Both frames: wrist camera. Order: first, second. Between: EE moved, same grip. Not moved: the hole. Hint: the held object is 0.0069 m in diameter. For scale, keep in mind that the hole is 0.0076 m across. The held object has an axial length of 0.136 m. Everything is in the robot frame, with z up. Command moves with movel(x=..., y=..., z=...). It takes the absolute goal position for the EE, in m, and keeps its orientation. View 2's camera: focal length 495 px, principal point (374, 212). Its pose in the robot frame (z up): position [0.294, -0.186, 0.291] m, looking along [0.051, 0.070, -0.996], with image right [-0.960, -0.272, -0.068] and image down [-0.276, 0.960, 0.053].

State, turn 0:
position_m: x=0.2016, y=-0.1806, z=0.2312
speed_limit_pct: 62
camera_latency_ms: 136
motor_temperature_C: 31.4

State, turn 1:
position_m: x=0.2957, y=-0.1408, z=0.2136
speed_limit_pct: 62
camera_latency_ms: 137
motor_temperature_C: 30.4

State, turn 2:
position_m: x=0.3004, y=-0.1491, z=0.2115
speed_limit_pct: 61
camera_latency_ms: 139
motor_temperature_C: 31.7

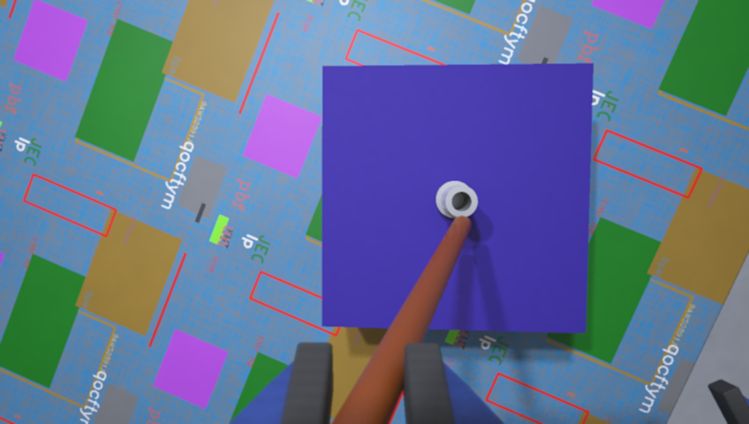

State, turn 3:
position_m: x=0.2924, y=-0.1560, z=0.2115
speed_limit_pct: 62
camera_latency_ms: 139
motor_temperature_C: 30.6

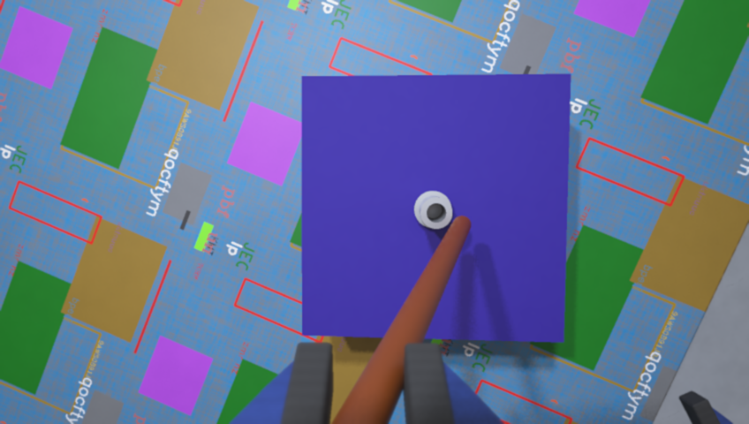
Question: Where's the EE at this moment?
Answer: x=0.2924, y=-0.1560, z=0.2115
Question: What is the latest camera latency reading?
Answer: 139 ms
